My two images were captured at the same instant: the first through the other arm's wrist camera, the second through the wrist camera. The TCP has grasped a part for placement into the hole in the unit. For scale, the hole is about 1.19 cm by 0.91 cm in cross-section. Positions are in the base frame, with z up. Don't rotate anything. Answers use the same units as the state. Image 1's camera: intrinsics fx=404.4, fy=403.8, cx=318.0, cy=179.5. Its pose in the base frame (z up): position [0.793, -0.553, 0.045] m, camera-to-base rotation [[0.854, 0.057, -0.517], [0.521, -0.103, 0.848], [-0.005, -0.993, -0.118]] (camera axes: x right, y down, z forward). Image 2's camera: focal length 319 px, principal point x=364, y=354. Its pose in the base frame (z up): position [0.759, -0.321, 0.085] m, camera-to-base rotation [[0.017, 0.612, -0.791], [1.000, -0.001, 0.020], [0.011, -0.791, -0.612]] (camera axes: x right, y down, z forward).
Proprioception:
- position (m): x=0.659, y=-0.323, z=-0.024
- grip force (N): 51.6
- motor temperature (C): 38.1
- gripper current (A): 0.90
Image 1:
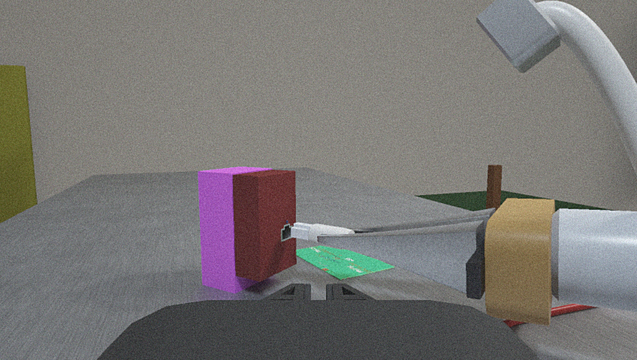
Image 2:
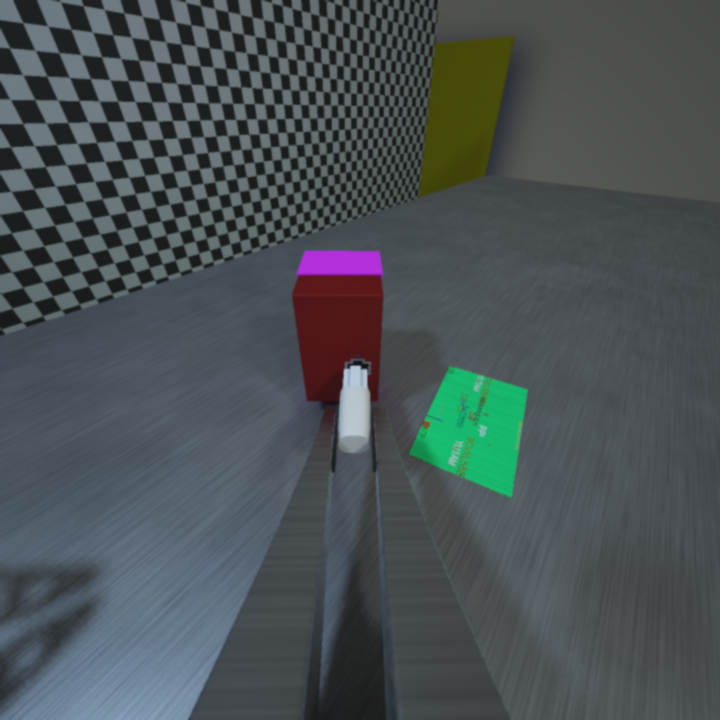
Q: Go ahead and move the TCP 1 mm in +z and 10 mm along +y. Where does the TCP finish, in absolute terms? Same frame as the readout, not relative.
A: x=0.659, y=-0.313, z=-0.023
